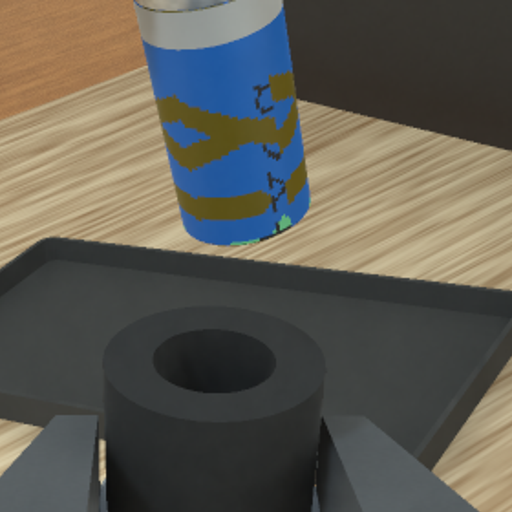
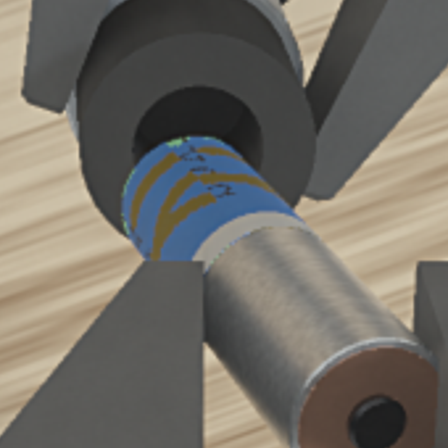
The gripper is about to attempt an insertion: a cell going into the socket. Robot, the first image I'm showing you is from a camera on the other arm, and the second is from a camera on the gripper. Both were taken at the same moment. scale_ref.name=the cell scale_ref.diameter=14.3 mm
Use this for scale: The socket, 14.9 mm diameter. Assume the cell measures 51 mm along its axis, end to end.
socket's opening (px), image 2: (198, 149)
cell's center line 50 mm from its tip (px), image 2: (373, 420)
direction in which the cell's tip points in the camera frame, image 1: [0.20, 0.70, 0.69]
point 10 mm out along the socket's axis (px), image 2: (205, 181)
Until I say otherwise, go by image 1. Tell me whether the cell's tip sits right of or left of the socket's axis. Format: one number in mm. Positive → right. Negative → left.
+2.9
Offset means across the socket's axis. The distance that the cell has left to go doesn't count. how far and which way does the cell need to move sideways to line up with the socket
2.9 mm left
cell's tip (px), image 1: (246, 212)
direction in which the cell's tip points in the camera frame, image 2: [-0.33, -0.46, 0.83]
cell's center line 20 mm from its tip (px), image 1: (214, 35)
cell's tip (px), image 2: (187, 201)
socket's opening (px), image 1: (214, 360)
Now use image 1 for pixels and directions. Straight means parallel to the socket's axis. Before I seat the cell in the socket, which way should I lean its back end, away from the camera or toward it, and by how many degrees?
Away from the camera, by 6 degrees.
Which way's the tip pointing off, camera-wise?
Away from the camera.
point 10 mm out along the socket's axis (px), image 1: (217, 284)
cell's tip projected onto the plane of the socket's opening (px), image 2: (175, 138)
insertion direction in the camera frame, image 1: [-0.02, 0.77, 0.63]
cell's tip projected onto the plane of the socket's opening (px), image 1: (238, 361)
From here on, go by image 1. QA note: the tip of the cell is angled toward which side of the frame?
Right
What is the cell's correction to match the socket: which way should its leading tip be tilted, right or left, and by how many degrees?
Left, 12 degrees
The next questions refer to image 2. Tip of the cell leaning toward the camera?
Yes
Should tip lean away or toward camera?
away
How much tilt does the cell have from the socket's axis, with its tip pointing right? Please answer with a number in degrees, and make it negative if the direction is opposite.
-13
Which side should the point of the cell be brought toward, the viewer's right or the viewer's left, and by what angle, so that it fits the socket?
The viewer's right, 13°
